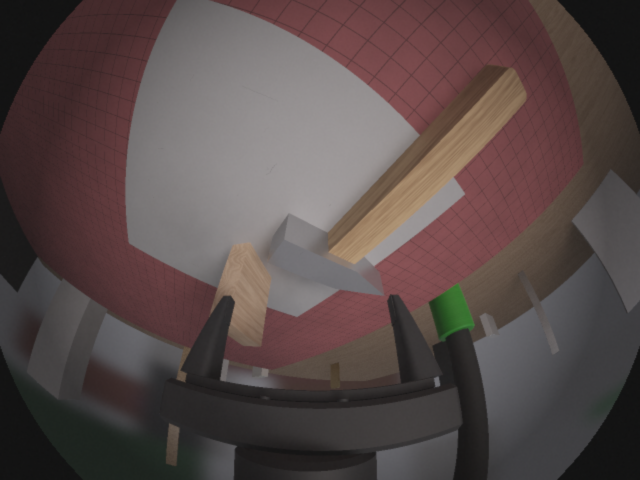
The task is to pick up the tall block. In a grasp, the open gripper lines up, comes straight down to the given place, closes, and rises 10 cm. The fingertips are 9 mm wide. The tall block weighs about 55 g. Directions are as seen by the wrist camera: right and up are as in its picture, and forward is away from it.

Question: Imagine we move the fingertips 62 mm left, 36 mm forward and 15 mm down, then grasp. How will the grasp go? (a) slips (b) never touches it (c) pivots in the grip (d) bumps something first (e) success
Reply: e
